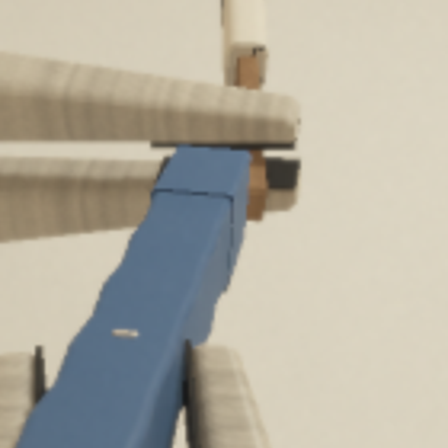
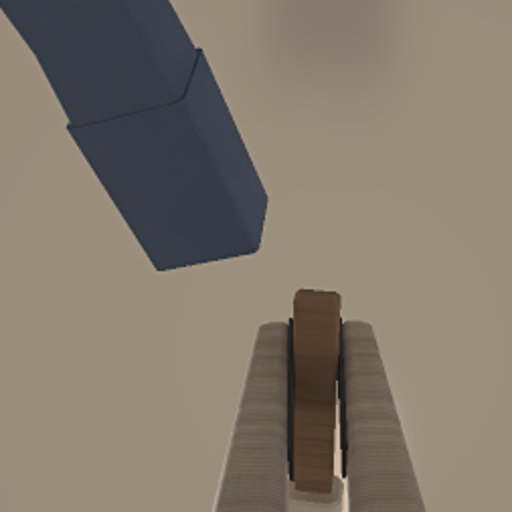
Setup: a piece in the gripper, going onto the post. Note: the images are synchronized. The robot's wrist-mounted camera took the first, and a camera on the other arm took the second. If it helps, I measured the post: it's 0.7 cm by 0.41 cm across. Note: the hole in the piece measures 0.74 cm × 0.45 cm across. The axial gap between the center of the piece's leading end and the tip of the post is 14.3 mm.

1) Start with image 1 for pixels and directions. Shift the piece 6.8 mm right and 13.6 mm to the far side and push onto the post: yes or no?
No. Tilt the piece's back end 7° right and 18° to the far side, pivoting on its leading end. Roll it 3° clockwise, as seen from its back end. Then make that move, and push it straight on.
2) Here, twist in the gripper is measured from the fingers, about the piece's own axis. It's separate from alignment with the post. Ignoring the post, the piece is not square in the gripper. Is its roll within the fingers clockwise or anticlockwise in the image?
Clockwise
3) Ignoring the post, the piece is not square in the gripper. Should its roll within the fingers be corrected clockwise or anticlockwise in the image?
Anticlockwise
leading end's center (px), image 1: x=210, y=193
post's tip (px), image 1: x=253, y=208
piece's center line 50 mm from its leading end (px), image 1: x=154, y=323
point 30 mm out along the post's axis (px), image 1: x=259, y=326
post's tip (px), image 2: x=317, y=294
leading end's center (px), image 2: x=214, y=234
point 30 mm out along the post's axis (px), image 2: x=320, y=100
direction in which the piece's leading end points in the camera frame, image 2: [0.28, 0.64, 0.71]
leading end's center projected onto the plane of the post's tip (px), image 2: x=221, y=320
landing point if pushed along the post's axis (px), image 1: x=210, y=141
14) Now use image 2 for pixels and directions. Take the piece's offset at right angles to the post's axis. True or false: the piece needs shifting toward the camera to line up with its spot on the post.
False
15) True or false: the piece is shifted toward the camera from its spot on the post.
True
